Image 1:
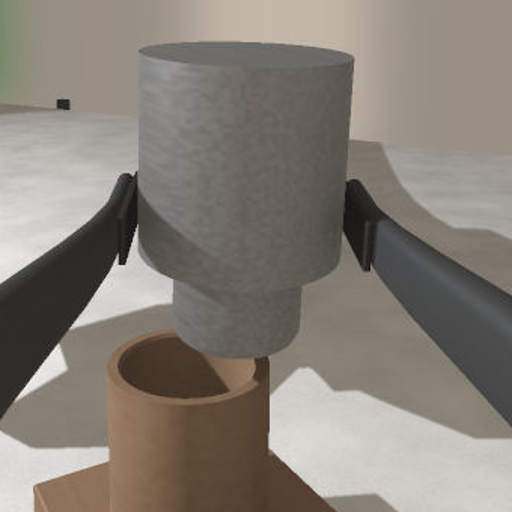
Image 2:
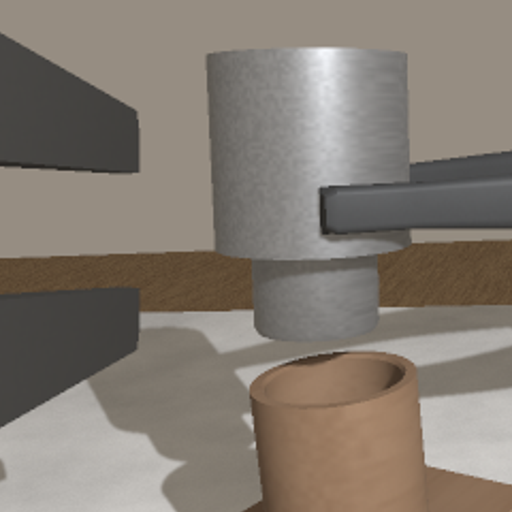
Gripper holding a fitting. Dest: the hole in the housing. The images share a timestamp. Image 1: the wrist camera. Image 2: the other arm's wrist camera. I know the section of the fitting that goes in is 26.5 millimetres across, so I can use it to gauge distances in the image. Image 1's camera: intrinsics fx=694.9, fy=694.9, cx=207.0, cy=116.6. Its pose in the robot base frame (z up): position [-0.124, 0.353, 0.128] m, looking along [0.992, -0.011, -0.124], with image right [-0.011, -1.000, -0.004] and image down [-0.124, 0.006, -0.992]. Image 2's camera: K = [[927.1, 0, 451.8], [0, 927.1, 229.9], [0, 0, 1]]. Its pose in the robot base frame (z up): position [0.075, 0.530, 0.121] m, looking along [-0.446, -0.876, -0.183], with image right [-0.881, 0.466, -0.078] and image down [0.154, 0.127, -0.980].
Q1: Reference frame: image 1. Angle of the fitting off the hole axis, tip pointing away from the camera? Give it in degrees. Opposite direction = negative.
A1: 5

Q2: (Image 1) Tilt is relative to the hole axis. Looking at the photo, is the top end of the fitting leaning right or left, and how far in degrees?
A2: Right, 2°

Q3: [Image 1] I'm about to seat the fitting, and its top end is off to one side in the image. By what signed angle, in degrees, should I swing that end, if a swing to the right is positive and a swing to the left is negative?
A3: -2°
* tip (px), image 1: [235, 326]
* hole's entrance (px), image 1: [188, 361]
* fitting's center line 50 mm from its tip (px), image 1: [244, 90]
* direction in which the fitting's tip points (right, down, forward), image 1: [-0.03, 0.98, 0.21]
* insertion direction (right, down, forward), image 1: [0.00, 0.99, 0.12]
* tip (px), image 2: [317, 327]
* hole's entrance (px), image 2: [333, 377]
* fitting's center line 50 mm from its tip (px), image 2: [309, 91]
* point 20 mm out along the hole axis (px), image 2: [323, 283]
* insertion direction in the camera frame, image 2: [0.08, 0.98, 0.18]
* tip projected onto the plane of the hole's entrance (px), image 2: [321, 364]
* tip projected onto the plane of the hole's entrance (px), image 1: [235, 363]
